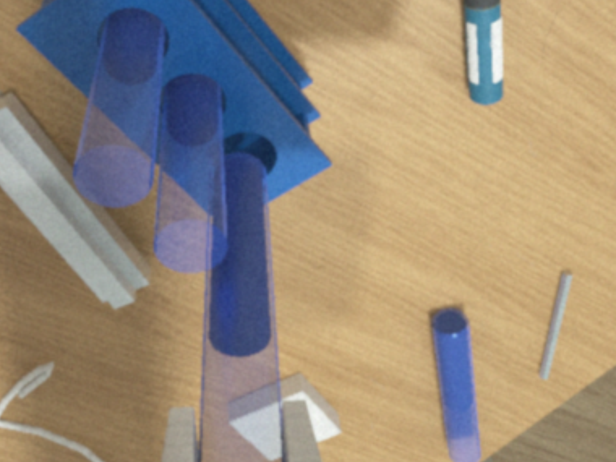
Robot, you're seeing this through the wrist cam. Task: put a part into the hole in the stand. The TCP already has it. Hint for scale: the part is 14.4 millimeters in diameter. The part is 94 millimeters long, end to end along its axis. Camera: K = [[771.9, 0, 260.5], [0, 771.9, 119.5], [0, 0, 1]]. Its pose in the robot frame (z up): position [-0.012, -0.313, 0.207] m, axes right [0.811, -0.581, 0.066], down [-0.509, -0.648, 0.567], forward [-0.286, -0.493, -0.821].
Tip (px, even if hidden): [237, 173]
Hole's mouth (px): [245, 158]
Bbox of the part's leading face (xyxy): [212, 152, 263, 193]
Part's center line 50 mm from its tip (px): [239, 326]
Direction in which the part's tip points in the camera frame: [-0.03, -0.55, 0.84]
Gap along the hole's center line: 1.02 cm
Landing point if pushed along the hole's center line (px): [236, 149]
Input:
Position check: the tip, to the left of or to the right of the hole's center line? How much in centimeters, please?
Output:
Left, 0.22 cm
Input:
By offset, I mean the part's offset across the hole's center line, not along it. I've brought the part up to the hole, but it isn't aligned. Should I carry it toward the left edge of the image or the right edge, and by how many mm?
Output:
The right edge, 2.2 mm
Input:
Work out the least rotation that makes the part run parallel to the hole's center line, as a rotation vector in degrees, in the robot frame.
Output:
[2, 1, 0]
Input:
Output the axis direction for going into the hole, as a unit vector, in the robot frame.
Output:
[0.00, 0.00, -1.00]
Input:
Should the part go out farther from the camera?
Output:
Yes
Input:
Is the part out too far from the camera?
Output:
No
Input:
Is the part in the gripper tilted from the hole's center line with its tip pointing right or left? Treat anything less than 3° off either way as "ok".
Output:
ok
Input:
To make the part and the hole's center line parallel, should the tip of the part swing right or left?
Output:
Left
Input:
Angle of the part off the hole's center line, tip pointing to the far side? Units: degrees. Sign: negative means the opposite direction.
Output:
1
